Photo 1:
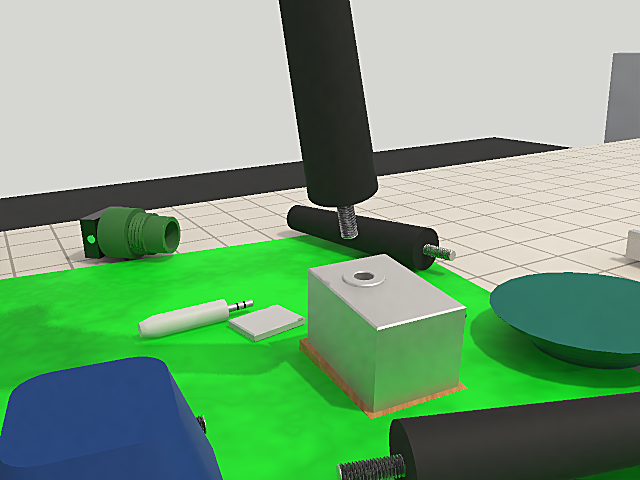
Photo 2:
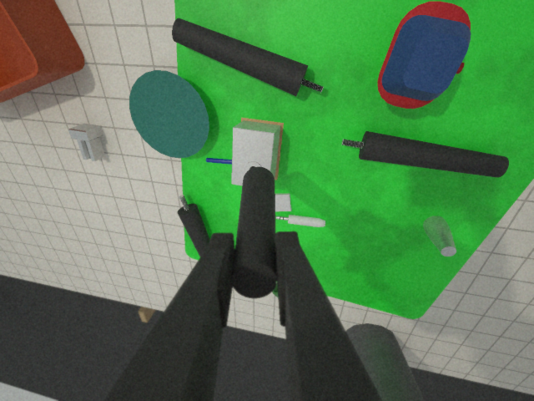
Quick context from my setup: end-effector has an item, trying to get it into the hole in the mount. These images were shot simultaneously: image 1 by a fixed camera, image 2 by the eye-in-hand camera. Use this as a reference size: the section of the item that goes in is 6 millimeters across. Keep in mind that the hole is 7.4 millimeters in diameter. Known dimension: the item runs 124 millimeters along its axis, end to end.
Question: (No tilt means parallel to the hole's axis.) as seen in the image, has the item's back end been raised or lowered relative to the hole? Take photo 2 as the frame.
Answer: it's been raised.

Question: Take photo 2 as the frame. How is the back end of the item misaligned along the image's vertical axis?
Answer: Tilted up
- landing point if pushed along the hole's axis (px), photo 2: [264, 166]
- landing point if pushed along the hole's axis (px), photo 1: [348, 285]
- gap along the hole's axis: 19.5 mm
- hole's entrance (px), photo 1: [363, 275]
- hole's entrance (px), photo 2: [253, 170]
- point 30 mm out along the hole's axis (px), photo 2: [243, 183]

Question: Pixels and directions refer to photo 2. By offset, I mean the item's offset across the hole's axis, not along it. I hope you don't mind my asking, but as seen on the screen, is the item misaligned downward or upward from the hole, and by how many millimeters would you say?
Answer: Upward, 4.4 mm

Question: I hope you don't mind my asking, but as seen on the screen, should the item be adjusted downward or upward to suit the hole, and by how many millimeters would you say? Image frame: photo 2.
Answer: Downward, 4.4 mm
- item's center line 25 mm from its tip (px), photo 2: [258, 185]

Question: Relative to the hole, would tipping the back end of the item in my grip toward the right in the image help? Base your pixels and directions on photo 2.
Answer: No
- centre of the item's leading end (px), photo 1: [349, 235]
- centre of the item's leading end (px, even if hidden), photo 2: [259, 174]

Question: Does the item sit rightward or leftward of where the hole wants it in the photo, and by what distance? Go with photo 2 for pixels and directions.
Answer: Rightward, 9.8 mm

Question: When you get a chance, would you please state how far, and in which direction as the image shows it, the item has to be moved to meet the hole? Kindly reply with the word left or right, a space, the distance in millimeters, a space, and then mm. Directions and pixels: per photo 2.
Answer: left 9.8 mm
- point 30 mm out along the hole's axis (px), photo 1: [366, 198]
